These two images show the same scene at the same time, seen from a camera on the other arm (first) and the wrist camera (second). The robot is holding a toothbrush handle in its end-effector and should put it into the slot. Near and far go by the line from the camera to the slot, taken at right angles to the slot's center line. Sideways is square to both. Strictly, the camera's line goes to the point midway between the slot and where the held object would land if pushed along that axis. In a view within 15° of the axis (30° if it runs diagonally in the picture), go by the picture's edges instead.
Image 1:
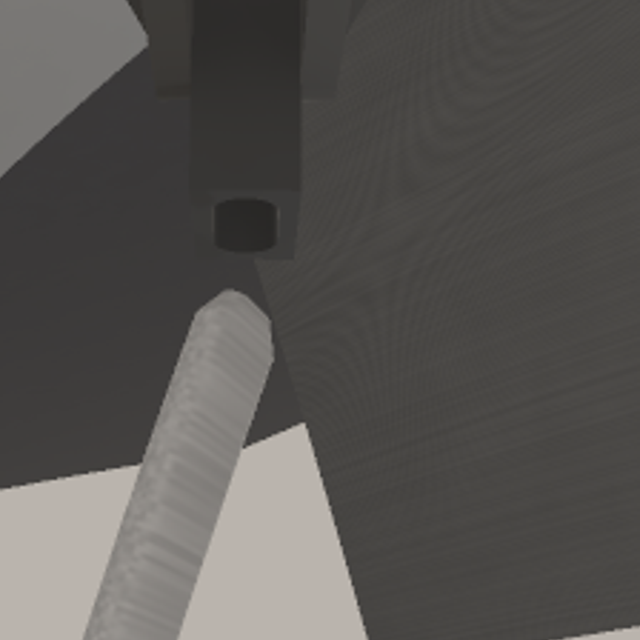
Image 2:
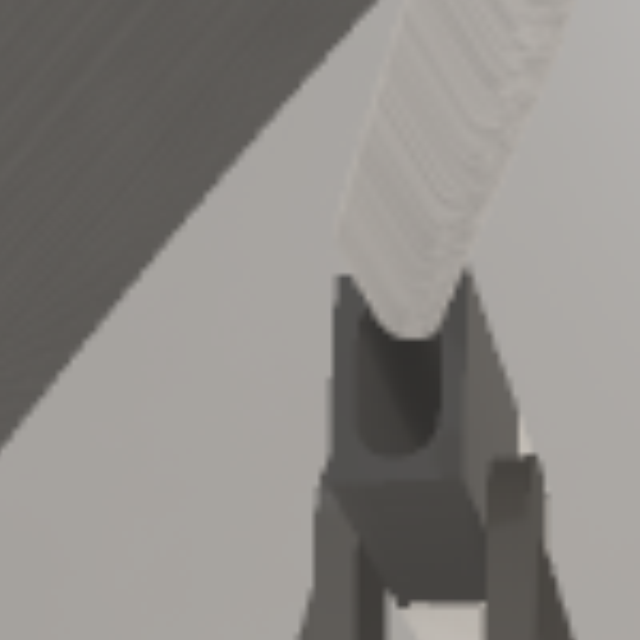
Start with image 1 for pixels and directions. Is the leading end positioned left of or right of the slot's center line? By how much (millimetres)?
right, 0.2 mm

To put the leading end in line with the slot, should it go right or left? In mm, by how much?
left, 0.2 mm

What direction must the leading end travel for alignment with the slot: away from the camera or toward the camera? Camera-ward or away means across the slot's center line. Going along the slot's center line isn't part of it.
toward

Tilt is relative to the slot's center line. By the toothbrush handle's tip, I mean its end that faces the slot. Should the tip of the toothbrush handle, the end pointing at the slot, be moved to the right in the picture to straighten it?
No

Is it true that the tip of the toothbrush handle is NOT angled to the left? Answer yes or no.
yes

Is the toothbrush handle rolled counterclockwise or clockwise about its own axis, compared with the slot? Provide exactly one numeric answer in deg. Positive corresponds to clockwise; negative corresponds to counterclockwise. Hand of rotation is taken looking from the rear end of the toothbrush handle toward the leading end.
-31

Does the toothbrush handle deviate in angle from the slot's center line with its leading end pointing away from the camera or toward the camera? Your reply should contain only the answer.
away

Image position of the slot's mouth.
[245, 227]

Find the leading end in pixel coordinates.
[246, 305]

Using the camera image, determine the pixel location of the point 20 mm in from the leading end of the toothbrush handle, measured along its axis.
[191, 461]

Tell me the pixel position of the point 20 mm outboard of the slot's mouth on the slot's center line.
[244, 390]

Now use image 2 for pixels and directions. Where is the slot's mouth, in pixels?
[398, 373]

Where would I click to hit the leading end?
[380, 290]

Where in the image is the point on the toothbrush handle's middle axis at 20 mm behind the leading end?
[416, 192]

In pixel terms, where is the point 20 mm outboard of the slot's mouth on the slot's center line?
[355, 280]

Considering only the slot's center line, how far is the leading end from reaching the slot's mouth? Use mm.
8.3 mm

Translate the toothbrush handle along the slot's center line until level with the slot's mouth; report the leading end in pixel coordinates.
[397, 328]

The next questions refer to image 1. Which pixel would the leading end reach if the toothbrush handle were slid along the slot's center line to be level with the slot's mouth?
[246, 241]
